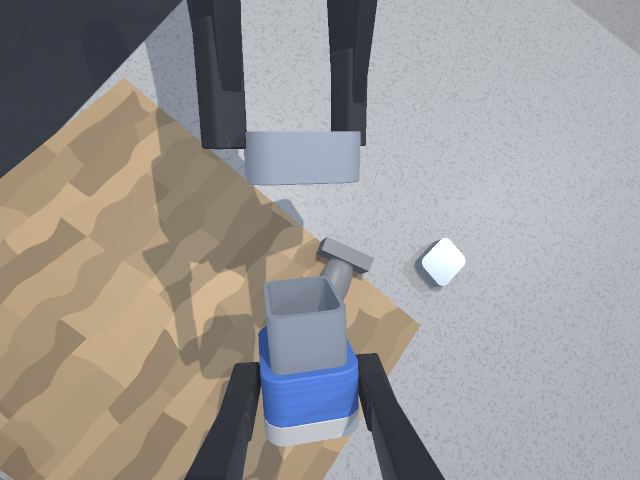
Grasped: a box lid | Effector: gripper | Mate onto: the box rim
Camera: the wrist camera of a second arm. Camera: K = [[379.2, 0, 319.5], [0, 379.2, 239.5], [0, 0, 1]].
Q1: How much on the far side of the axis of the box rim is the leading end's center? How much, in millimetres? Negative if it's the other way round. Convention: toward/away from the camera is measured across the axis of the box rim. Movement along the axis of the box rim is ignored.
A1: -3.4

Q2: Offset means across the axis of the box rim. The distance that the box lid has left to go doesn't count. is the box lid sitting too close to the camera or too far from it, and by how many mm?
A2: too close to the camera, 3.4 mm

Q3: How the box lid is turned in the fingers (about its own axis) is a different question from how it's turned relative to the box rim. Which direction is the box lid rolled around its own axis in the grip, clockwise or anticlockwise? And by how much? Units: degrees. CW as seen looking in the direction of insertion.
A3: Clockwise, 30°

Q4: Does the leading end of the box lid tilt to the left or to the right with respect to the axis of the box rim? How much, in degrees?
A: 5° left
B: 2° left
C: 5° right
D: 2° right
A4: B

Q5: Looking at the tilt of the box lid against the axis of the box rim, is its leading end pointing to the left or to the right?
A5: Left

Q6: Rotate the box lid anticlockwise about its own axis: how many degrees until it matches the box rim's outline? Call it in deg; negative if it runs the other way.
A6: -2

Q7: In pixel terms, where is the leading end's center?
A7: (297, 177)

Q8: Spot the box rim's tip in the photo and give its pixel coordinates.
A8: (301, 294)

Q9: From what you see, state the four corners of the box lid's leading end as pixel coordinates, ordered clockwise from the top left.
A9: (244, 173), (331, 171), (365, 182), (249, 186)

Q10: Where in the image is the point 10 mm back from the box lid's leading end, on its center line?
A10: (297, 147)

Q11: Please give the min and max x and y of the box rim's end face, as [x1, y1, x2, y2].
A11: [262, 275, 348, 320]

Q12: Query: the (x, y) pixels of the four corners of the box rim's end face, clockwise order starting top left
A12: (262, 281), (328, 275), (348, 310), (267, 320)

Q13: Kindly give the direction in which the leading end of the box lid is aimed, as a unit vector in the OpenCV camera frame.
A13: [0.01, 0.97, 0.26]

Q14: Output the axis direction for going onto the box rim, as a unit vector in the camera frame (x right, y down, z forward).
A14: [0.04, 0.96, 0.27]

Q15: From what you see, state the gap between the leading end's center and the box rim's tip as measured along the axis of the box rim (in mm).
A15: 44.1 mm

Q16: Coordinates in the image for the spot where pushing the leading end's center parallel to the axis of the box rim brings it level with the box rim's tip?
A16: (304, 298)

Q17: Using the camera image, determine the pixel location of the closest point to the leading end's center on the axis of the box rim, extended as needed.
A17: (294, 176)

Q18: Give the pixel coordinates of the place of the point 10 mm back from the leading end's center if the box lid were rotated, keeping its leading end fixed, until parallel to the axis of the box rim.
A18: (296, 147)

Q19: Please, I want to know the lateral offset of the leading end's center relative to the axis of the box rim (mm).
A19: 3.6 mm
